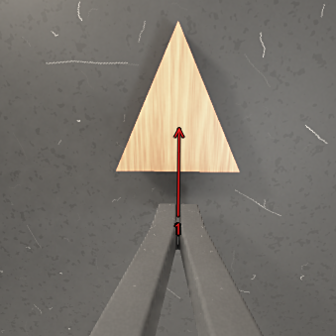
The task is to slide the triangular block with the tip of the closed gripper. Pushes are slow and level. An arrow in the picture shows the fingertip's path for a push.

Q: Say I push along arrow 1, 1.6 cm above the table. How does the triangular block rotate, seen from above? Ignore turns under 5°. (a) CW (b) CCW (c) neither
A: c
